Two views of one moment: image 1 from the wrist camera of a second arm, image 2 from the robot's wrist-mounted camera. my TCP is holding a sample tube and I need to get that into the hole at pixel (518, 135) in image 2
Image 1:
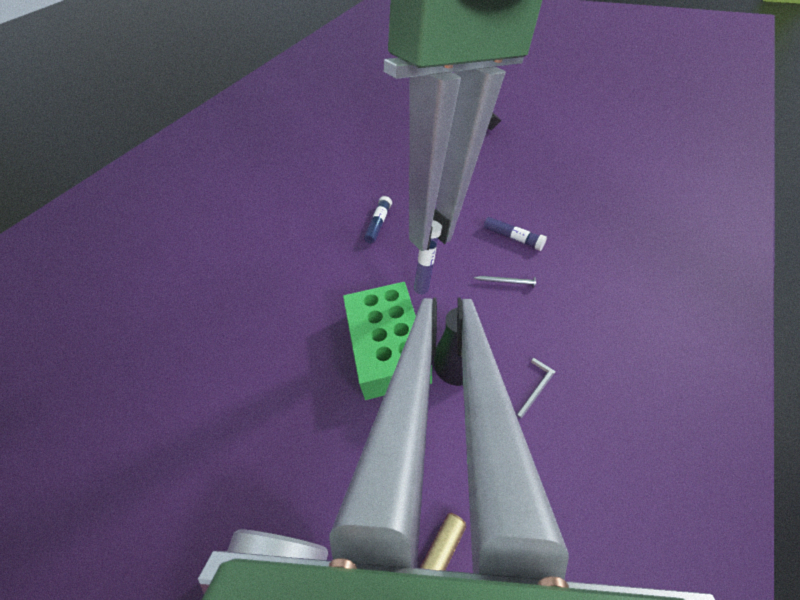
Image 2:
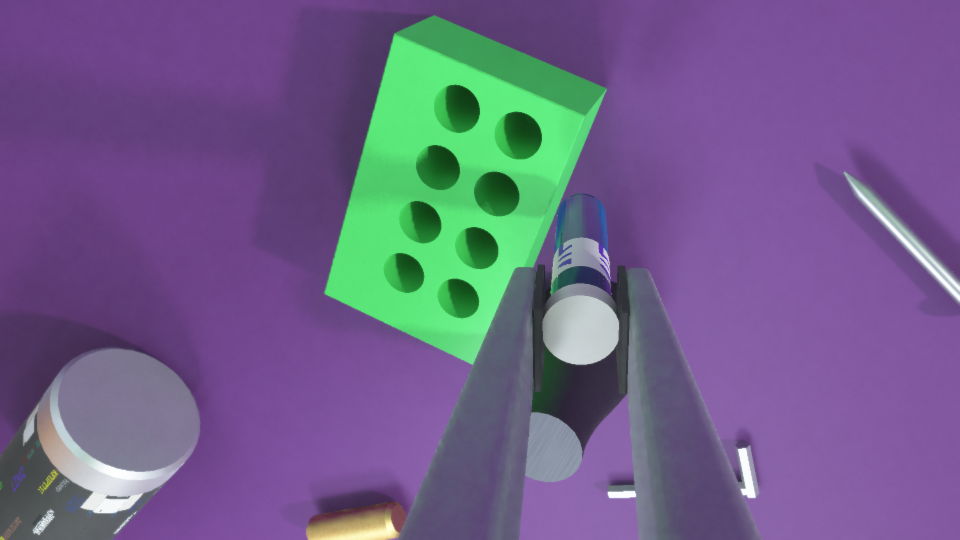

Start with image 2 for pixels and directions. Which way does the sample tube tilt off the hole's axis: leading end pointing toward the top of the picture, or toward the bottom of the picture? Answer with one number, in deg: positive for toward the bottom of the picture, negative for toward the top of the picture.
1.6
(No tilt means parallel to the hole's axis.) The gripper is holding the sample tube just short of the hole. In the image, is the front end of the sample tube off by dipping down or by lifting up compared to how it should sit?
down
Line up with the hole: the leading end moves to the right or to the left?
left
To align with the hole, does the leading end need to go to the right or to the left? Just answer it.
left
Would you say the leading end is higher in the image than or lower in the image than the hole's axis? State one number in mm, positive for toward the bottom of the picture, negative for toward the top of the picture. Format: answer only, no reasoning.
16.0
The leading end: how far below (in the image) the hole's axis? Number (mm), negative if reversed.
16.0
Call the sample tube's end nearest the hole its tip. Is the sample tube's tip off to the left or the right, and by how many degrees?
The left, 11.9°
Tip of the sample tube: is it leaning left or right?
Left.
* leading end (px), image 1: (421, 289)
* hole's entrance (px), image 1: (391, 295)
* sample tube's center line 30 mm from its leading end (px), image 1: (425, 261)
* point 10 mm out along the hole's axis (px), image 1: (390, 288)
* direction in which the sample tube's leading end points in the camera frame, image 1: [-0.08, 0.71, 0.70]
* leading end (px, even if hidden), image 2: (581, 215)
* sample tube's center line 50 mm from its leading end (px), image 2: (580, 301)
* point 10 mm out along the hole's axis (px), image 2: (507, 147)
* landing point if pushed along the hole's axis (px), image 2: (589, 201)
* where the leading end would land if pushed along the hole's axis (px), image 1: (421, 297)
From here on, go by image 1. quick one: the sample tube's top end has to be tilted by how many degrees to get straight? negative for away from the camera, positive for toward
+7.0°
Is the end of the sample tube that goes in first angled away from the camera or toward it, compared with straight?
toward
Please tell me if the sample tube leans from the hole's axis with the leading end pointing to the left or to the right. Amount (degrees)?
left, 9.8°
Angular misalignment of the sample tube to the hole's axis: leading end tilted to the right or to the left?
left
